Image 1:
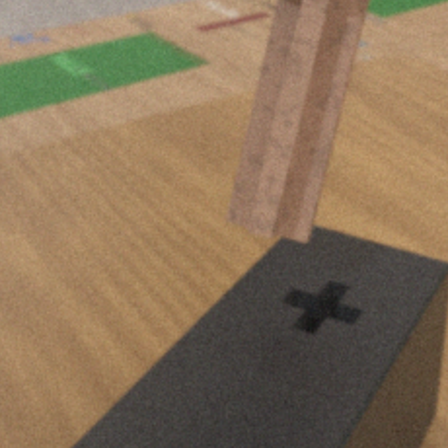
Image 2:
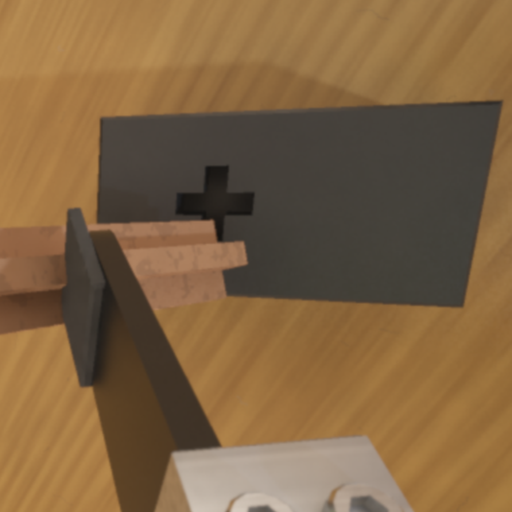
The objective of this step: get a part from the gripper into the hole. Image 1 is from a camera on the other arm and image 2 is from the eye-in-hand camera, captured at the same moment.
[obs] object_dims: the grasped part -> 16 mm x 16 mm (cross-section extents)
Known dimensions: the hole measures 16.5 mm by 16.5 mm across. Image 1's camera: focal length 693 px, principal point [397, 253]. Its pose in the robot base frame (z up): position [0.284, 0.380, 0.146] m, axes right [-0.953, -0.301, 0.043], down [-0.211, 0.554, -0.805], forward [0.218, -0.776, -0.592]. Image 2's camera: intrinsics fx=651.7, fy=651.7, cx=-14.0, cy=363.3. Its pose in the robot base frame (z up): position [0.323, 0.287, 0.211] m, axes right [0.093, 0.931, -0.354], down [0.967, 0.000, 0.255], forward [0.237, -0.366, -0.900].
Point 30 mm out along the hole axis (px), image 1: [318, 179]
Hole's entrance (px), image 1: [322, 306]
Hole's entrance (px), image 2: [214, 204]
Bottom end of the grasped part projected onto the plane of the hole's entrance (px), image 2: [213, 253]
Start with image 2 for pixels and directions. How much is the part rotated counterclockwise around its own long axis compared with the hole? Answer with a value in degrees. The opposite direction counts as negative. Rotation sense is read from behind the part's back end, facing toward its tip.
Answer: 17.1
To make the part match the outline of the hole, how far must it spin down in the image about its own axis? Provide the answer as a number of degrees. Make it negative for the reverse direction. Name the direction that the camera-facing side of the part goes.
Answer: 17.1
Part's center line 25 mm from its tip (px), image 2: [131, 269]
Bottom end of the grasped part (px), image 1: [268, 231]
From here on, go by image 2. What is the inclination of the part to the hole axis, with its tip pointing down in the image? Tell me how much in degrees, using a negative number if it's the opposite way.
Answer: 1.0
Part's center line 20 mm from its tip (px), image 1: [292, 130]
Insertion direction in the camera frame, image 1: [-0.04, 0.81, 0.59]
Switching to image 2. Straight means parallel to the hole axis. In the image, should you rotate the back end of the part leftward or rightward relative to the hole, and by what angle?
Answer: Rightward, 31.0°
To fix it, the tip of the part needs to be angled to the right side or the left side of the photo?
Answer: It needs to be angled to the left side.
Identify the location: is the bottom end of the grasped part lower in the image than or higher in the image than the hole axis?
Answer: Lower
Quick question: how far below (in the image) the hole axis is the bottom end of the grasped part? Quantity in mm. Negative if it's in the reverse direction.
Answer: 11
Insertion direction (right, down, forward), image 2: [0.35, -0.25, 0.90]
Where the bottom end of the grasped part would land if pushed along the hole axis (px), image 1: [273, 293]
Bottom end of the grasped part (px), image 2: [210, 261]
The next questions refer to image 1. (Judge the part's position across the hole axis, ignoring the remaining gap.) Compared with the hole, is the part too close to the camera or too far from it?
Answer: Too far
